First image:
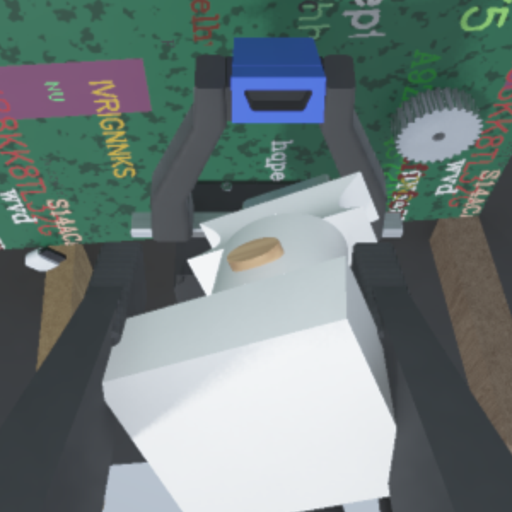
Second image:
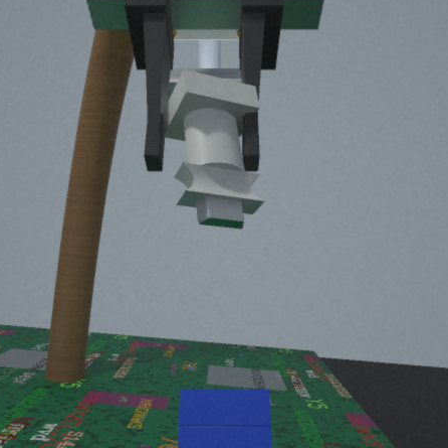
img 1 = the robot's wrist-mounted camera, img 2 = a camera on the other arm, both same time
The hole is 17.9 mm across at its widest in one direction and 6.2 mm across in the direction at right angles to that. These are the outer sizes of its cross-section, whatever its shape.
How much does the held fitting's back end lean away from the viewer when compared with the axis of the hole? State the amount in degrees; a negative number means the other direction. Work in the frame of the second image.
0
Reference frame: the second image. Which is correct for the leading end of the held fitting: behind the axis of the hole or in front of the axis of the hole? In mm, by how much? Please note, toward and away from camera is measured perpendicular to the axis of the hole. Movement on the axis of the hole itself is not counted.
behind, 2 mm
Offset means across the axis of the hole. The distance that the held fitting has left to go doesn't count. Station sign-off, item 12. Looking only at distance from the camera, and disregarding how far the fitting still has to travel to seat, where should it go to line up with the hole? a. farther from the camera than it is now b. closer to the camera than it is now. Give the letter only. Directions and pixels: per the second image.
b
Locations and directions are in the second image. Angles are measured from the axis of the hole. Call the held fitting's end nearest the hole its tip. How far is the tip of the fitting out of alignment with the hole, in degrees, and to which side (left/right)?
7 degrees, right
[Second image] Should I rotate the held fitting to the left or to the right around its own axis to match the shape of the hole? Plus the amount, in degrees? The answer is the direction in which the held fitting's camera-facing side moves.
left, 24°
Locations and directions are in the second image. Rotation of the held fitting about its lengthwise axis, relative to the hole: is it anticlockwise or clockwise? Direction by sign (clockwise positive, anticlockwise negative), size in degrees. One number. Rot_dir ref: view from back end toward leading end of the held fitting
-24
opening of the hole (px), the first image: (278, 100)
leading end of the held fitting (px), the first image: (290, 198)
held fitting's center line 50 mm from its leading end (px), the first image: (265, 401)
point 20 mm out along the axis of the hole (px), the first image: (281, 131)
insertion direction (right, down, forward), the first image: [0.00, -0.48, 0.88]
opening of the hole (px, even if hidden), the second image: (224, 393)
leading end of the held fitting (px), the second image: (223, 223)
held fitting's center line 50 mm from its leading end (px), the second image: (208, 111)
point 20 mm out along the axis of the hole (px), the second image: (224, 323)
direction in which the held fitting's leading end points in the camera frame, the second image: [0.11, 0.85, -0.51]
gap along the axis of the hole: 56 mm
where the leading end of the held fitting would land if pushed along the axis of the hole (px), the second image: (224, 394)
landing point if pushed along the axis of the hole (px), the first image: (278, 93)
